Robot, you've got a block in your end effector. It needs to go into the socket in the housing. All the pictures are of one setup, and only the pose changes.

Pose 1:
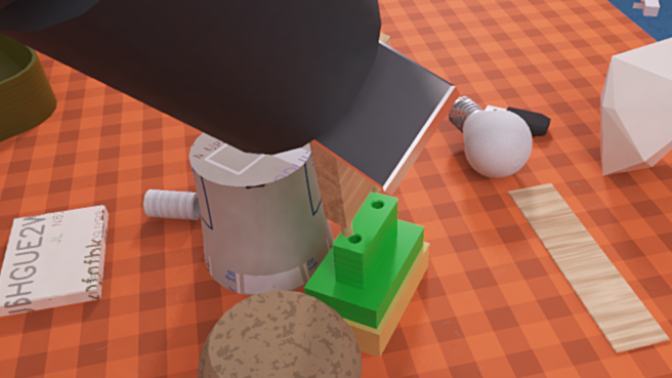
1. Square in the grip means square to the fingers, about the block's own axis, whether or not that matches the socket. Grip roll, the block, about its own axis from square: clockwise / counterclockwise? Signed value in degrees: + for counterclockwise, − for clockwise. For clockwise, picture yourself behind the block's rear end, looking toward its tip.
11
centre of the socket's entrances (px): (366,220)
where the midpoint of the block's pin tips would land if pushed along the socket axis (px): (362,222)

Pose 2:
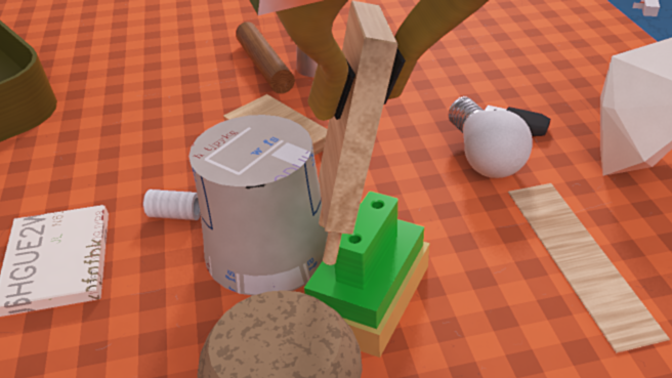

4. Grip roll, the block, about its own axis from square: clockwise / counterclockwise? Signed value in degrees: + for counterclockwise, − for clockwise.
-26
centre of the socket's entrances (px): (366,220)
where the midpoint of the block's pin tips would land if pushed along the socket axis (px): (329,270)

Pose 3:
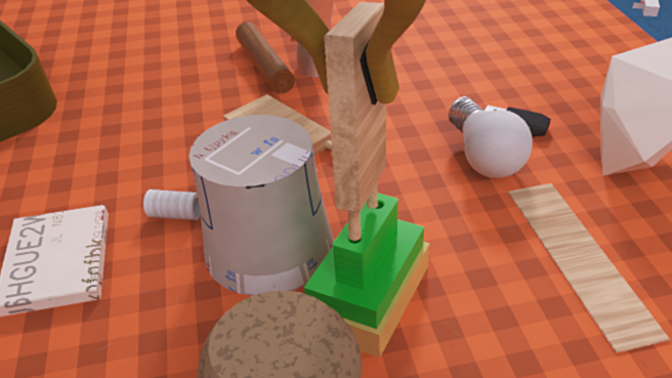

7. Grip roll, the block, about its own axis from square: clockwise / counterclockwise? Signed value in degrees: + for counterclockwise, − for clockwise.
7
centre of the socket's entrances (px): (366,220)
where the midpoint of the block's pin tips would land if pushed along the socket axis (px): (364,227)

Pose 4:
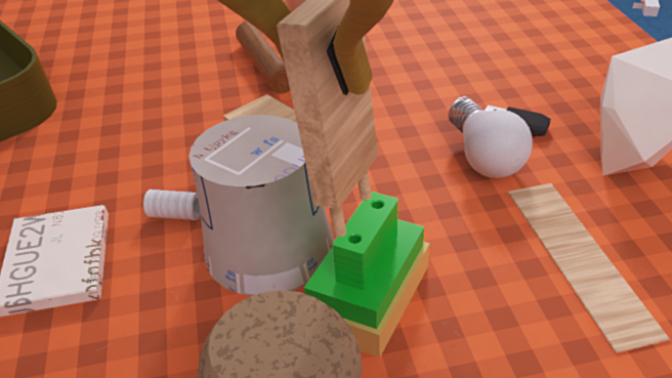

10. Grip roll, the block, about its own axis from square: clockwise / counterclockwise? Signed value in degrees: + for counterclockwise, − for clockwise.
0
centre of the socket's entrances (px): (366,220)
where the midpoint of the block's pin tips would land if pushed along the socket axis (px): (354,243)

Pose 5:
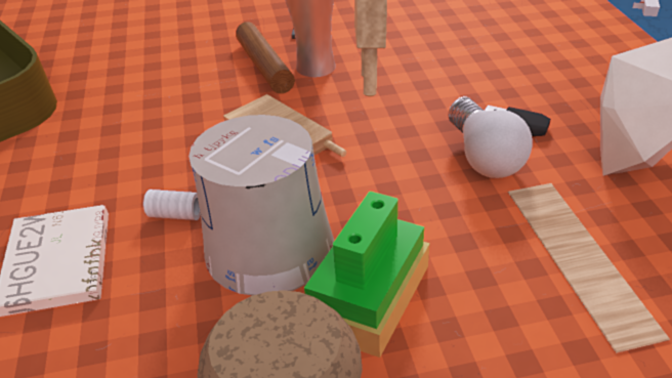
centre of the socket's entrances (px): (366,220)
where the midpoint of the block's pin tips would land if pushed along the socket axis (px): (371,209)
